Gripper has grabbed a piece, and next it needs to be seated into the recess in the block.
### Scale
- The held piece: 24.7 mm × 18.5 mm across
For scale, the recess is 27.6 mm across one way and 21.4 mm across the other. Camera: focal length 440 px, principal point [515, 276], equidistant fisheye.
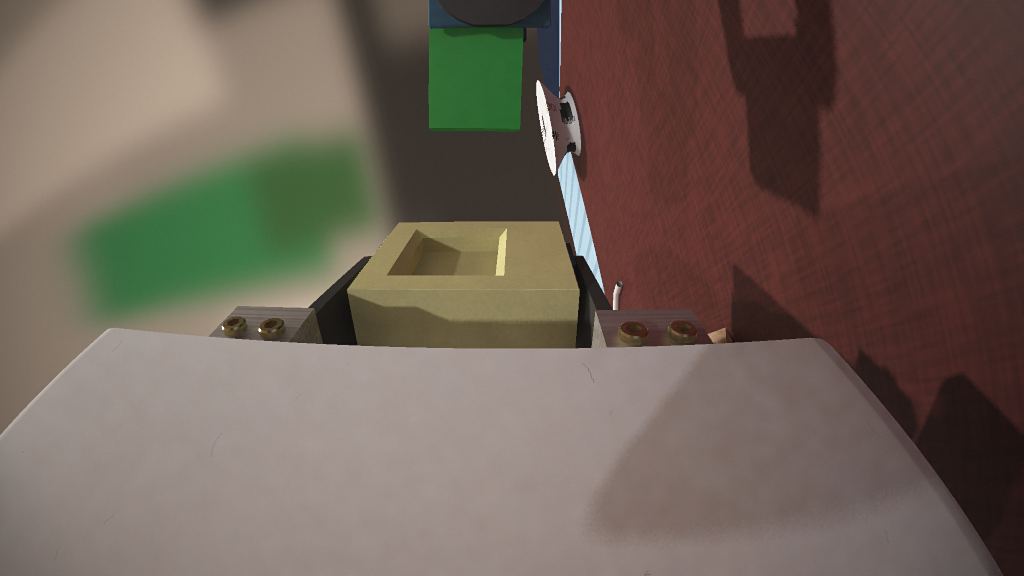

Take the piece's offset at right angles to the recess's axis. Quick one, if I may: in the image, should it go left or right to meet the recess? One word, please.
left
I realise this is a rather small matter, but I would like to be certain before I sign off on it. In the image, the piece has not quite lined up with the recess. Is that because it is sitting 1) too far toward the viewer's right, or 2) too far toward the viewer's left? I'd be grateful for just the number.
1
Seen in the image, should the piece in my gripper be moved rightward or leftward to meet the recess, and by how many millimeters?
Leftward, 7 mm
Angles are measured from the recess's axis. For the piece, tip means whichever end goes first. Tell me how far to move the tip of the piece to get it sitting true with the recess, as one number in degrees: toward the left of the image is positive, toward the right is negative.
-2°
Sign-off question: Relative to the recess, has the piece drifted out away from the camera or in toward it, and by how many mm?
Out away from the camera, 2 mm
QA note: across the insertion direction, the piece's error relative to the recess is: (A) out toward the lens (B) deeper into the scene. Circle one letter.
B
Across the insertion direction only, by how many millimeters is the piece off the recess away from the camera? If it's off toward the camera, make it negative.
+2 mm
